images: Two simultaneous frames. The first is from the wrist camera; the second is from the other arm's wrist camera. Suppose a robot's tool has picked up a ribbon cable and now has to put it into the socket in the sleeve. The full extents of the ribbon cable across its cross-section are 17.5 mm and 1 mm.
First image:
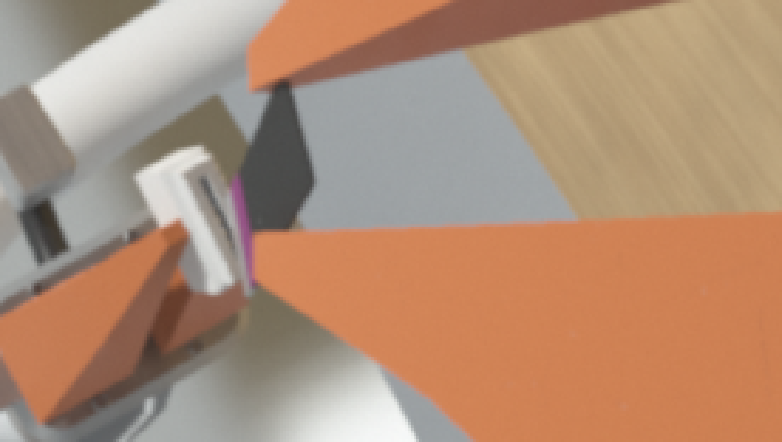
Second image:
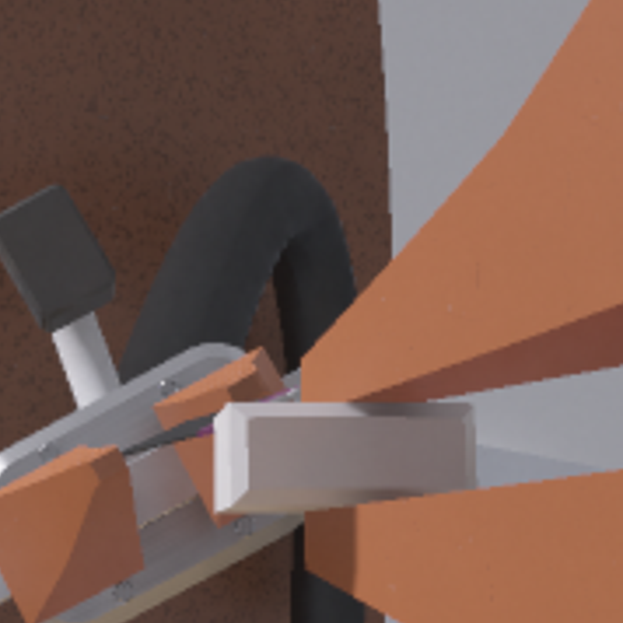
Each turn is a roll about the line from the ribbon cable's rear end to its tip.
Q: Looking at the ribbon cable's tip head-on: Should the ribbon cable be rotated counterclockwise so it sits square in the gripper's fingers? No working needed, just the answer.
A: yes
